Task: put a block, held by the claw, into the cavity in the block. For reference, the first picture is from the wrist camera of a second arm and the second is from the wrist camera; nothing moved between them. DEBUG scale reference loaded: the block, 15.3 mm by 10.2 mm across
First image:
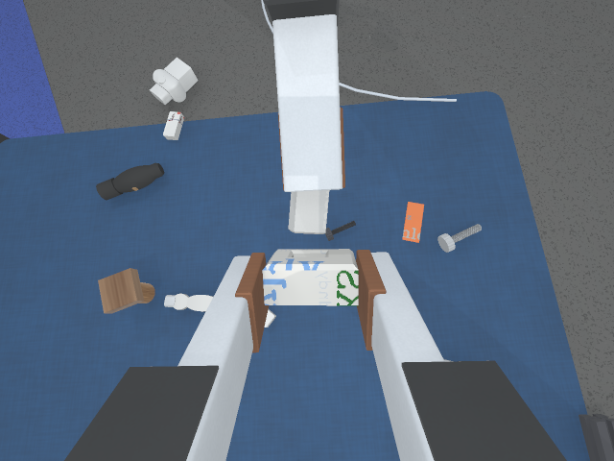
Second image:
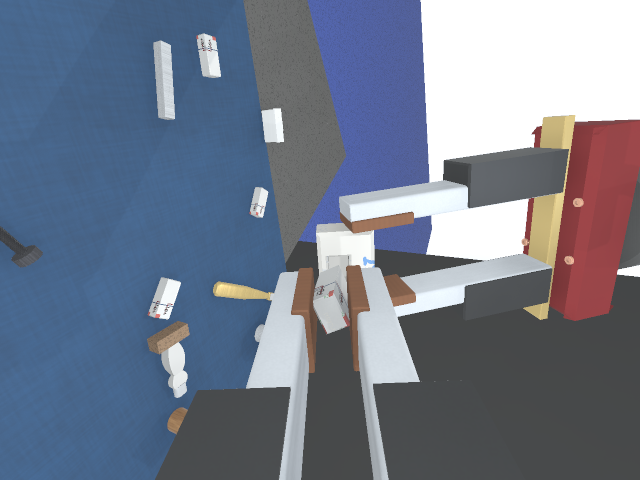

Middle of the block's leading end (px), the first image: (306, 232)
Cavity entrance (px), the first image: (308, 253)
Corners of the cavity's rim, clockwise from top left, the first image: (293, 250), (325, 250), (325, 256), (290, 256)
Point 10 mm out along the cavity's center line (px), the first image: (308, 232)
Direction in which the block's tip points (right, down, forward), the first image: [-0.08, 0.99, 0.10]
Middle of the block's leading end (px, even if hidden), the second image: (335, 281)
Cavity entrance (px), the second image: (339, 271)
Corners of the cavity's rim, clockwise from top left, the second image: (327, 258), (349, 256), (350, 284), (329, 285)
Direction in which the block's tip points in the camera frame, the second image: [0.11, -0.24, 0.96]
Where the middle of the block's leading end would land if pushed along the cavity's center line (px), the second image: (335, 273)
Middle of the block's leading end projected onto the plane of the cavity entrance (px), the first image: (306, 252)

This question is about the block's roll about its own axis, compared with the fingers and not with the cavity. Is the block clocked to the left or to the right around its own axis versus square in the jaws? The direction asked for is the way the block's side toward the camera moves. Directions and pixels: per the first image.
Right

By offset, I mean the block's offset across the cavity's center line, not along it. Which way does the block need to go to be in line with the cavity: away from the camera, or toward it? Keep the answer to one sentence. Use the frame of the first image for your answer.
It needs to go toward the camera.

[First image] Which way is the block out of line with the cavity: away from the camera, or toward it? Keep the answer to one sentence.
It is out of line away from the camera.

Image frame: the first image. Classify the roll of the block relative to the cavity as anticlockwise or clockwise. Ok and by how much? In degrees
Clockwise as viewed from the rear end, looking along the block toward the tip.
Anticlockwise, 22°

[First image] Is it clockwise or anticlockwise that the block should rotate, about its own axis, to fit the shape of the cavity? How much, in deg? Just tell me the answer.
Clockwise, 22°

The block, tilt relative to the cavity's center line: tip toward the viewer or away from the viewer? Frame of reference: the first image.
Toward

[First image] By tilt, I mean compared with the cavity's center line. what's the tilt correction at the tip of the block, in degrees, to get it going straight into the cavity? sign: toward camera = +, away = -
-4°

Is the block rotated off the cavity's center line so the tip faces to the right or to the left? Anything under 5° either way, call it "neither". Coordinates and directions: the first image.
Left

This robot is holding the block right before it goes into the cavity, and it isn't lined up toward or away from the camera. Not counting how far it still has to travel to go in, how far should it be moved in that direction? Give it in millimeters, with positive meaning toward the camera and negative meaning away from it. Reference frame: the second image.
+1 mm
